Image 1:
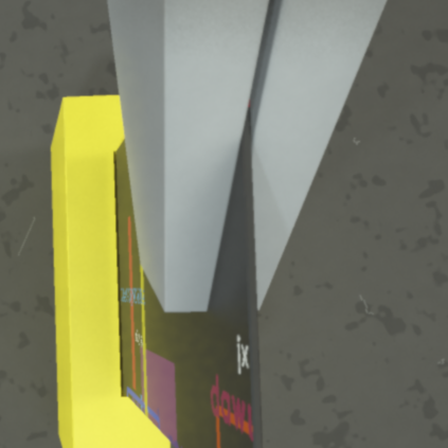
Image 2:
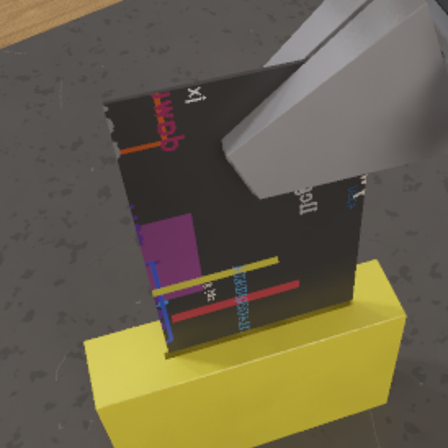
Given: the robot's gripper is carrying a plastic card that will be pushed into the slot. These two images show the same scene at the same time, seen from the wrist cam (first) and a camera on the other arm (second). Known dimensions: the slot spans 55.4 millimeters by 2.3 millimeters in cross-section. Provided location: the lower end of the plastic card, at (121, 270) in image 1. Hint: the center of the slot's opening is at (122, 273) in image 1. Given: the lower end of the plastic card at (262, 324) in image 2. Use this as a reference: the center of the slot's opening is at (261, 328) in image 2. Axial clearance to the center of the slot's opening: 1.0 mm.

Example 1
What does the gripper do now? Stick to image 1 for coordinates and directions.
It's lined up and straight, so guide it straight in.
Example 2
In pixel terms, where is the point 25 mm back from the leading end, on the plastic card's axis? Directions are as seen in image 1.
(141, 267)
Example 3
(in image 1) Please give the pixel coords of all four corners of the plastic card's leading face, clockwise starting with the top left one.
(116, 156), (120, 156), (127, 386), (123, 386)
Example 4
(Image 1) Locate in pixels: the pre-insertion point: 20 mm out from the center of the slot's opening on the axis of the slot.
(138, 271)
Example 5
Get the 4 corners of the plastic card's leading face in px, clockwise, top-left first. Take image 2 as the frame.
(172, 349), (347, 298), (348, 301), (173, 352)
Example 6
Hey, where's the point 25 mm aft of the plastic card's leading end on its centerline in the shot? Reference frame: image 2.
(259, 270)
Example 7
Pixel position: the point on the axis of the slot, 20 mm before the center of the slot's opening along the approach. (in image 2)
(259, 286)
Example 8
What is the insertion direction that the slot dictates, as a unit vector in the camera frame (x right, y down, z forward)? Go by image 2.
[0.00, 0.64, 0.77]
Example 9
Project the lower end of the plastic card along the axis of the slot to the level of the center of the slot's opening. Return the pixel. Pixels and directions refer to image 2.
(263, 326)
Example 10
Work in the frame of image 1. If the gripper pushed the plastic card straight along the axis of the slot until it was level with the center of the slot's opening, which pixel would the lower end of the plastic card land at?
(121, 270)
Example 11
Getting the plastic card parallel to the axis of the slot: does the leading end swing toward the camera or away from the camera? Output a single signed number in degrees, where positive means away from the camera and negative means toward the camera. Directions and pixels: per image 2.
1
